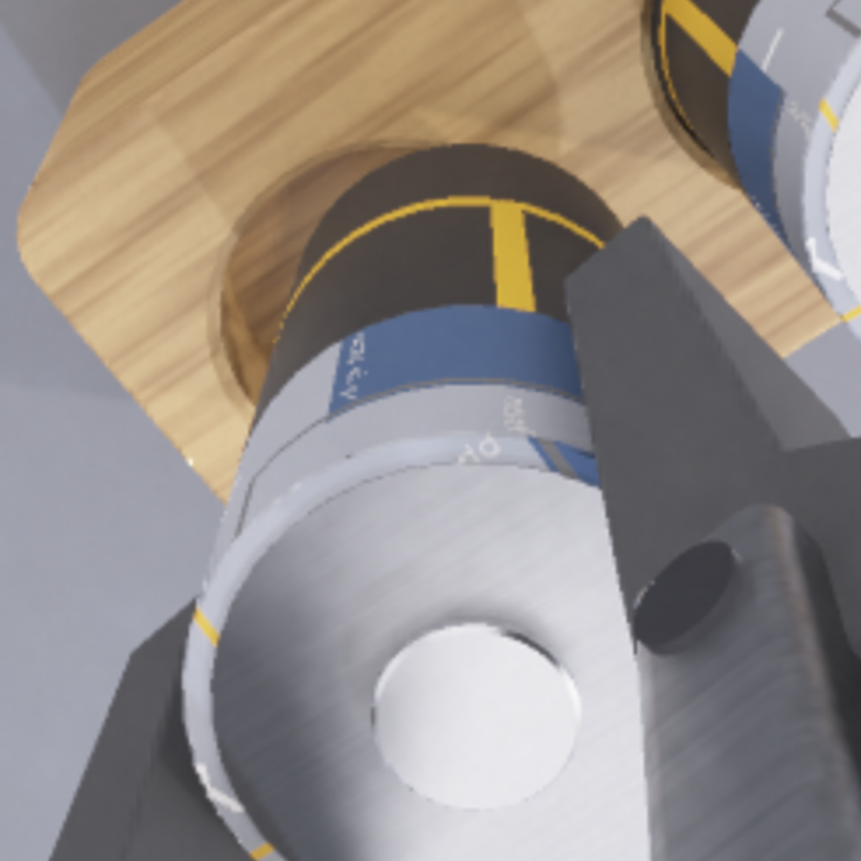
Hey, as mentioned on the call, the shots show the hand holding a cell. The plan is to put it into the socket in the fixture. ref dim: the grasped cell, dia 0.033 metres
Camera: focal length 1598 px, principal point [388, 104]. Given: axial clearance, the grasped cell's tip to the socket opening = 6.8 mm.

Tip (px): [469, 314]
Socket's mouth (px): [395, 318]
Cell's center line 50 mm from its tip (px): [474, 602]
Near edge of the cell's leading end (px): [439, 145]
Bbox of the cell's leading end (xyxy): [292, 142, 647, 477]
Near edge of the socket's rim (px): [362, 154]
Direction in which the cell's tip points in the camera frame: [0.04, -0.23, 0.97]
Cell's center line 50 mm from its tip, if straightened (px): [551, 642]
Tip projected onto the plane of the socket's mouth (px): [462, 285]
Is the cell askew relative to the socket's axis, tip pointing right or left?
Right
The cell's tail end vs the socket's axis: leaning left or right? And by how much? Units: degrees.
Left, 5°
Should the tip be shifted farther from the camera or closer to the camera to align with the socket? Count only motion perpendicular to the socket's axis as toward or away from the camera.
Farther
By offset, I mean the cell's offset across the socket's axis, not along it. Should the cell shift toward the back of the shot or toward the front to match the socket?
Toward the back
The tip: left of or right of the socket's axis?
Right
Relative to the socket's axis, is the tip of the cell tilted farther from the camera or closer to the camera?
Farther
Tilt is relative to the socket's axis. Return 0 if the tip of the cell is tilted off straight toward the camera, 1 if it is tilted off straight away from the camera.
1
